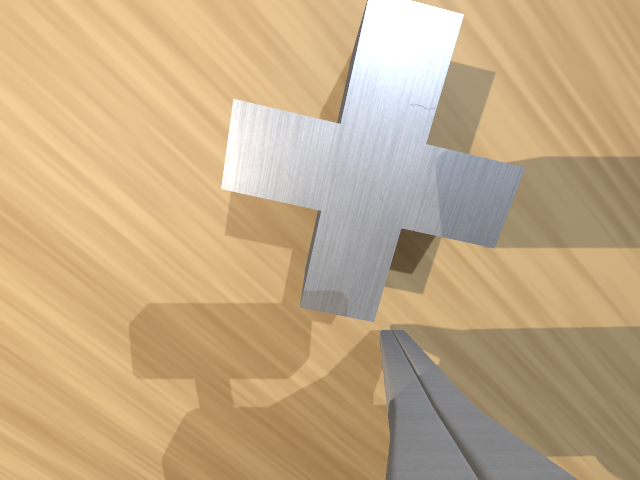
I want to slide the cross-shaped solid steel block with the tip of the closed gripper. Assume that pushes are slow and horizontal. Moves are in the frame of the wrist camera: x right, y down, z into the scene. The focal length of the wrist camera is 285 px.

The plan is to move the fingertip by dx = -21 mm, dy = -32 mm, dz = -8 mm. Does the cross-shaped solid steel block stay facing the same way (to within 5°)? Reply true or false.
false

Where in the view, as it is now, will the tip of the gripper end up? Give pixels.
[339, 257]

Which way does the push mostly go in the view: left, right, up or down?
up

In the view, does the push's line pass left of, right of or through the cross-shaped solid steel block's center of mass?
Left of it
